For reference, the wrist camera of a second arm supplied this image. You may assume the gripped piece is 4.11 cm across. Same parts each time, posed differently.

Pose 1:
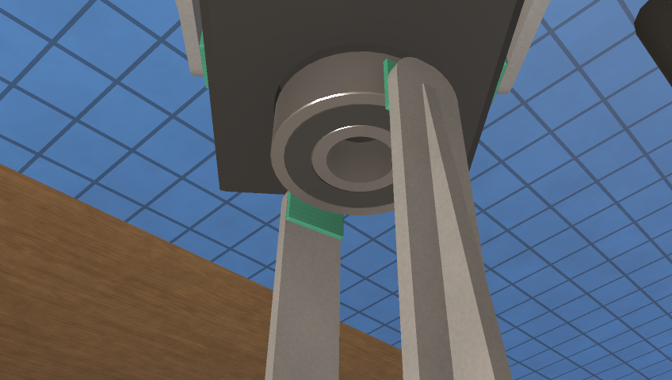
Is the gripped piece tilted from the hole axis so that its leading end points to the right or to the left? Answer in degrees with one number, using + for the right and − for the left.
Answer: 0
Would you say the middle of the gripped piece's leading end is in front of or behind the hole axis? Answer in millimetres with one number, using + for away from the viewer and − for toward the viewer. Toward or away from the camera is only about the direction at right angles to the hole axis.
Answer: 0.0
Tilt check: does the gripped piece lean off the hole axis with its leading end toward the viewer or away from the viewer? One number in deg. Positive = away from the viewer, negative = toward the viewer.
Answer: 0
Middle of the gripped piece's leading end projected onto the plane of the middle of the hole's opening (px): [359, 113]

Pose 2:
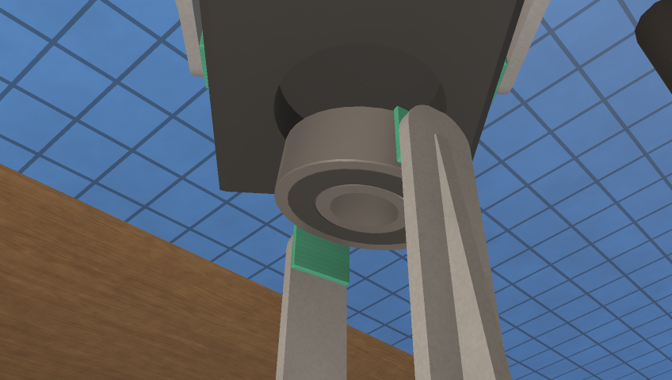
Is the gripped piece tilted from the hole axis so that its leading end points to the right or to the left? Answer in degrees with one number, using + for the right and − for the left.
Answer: 8
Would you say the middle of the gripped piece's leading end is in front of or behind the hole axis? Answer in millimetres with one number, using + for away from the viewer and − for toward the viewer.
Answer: 2.9
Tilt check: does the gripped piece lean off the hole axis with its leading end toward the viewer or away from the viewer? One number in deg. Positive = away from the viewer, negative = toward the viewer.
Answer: -10
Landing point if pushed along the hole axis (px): [370, 121]

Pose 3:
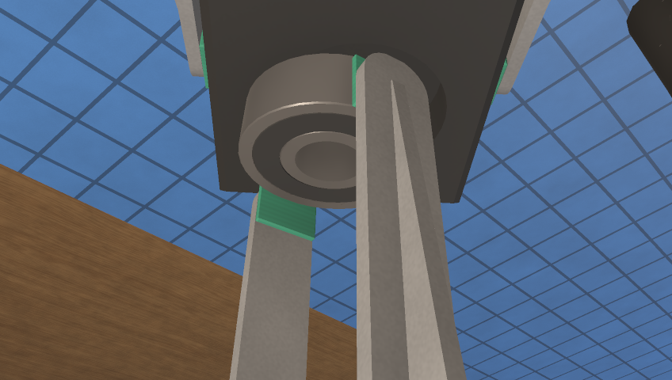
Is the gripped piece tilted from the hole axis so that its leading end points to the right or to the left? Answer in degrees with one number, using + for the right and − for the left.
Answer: 3
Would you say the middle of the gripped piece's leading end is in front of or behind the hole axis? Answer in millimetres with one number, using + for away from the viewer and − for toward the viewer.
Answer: -3.4
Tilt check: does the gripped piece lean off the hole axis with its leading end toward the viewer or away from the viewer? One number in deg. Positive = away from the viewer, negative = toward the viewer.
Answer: -8
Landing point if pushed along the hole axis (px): [333, 102]

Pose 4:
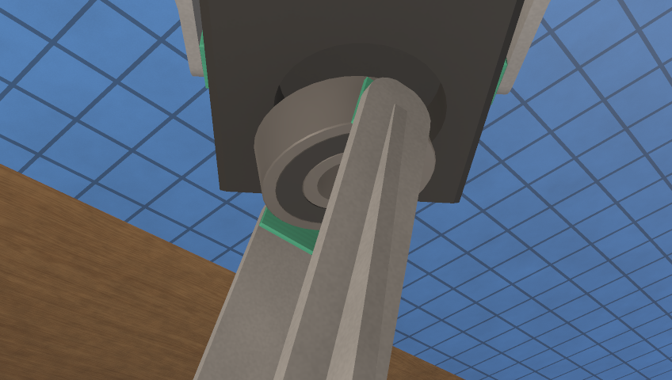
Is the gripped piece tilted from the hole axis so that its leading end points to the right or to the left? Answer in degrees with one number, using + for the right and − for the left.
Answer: -13
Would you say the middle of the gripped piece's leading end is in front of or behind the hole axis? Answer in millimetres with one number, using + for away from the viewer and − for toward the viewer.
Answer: 3.6
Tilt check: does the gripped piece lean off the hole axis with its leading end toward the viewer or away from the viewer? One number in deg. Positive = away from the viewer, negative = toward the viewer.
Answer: -5
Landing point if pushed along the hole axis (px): [338, 123]

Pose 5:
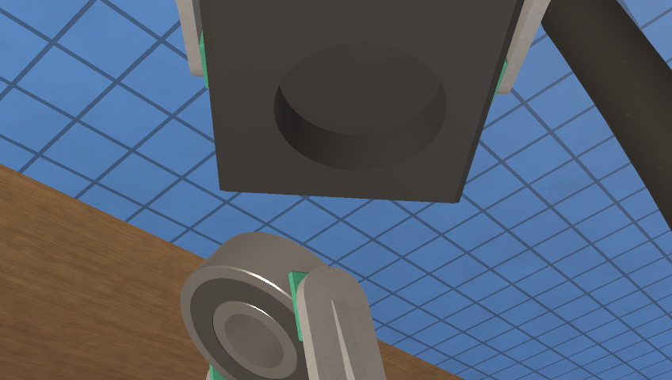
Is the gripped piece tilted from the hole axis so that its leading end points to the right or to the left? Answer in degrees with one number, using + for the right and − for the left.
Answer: 27
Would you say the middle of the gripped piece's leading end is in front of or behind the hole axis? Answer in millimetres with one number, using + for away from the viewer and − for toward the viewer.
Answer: 27.8
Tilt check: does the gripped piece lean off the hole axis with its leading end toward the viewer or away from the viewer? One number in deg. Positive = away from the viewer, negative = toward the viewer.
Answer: 15
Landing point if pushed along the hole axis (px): [293, 184]

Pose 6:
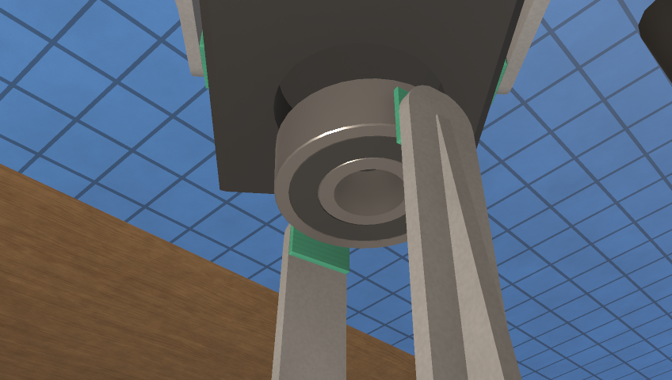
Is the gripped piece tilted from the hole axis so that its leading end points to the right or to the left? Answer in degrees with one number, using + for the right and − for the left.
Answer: -3
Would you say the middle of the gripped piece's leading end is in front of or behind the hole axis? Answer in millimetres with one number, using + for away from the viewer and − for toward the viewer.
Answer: -2.1
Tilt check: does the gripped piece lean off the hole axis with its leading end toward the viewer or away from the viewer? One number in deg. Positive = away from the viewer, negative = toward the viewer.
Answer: 0
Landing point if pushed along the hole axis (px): [365, 106]

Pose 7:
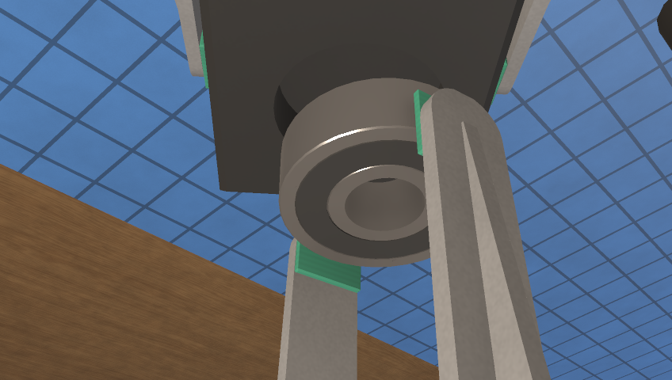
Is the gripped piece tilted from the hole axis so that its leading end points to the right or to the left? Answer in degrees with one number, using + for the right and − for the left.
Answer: -2
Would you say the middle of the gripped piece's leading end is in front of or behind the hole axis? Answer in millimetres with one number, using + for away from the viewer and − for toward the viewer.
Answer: -10.5
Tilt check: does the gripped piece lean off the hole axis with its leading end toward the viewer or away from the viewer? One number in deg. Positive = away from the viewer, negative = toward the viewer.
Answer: 2
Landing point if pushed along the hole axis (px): [377, 79]

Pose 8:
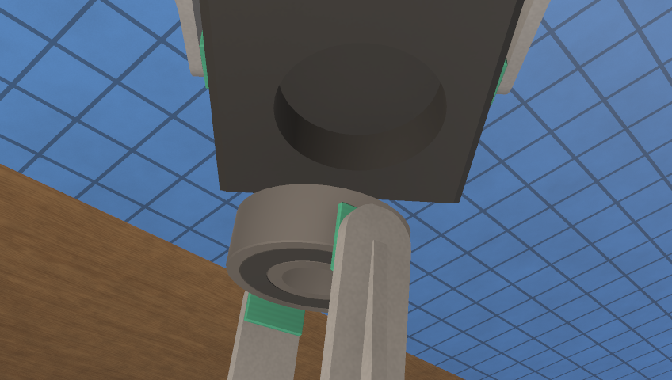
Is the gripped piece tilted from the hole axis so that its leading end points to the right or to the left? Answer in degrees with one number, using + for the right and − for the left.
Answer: 5
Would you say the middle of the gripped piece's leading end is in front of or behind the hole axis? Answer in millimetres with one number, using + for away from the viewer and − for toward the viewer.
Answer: 14.1
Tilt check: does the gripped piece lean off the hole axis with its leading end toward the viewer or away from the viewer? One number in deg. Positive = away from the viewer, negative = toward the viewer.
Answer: -10
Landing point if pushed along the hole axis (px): [325, 152]
